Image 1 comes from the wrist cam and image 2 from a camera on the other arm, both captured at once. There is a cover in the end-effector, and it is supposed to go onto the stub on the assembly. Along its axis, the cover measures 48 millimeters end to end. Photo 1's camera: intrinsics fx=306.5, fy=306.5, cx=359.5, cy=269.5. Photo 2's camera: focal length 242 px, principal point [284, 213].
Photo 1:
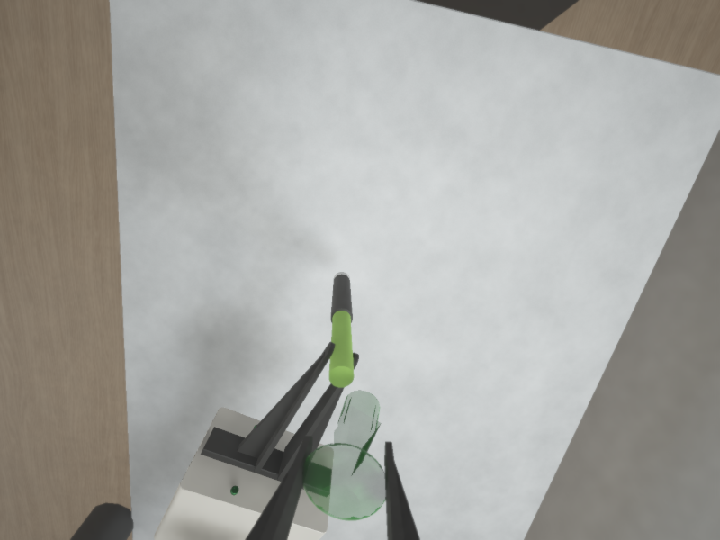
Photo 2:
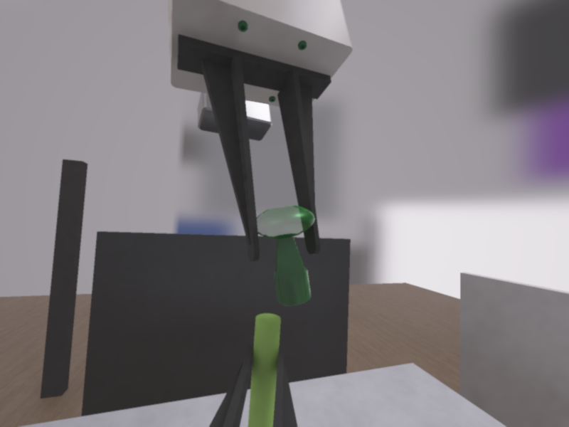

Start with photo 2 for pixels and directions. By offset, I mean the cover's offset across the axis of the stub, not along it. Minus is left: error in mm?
12.8 mm
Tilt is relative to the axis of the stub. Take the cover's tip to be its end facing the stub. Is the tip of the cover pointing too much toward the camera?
No
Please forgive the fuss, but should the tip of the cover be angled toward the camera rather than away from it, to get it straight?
Yes
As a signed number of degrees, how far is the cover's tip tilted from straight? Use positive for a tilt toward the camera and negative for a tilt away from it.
-6°
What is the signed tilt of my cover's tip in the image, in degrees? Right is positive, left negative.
12°
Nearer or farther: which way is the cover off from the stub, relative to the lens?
Nearer
